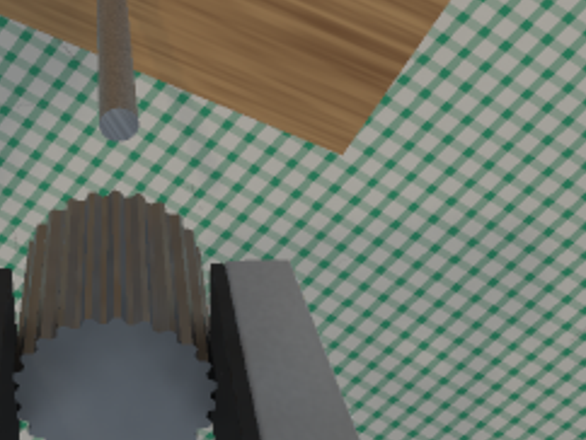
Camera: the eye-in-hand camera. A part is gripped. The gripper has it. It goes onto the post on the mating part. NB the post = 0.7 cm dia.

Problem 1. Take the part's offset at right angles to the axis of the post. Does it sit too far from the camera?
Yes.
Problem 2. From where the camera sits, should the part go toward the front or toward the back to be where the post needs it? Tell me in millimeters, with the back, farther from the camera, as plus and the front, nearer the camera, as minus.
-3 mm
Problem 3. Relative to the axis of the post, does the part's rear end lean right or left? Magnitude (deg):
2° left
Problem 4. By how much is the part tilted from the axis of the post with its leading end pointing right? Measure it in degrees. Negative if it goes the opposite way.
2
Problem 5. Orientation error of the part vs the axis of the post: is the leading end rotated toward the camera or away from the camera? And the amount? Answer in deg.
0°
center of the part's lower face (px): (113, 260)
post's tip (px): (119, 125)
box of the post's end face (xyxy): [99, 108, 138, 141]
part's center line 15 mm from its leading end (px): (113, 351)
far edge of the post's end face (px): (119, 141)
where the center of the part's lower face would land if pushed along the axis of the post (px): (109, 141)
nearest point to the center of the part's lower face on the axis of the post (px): (125, 241)
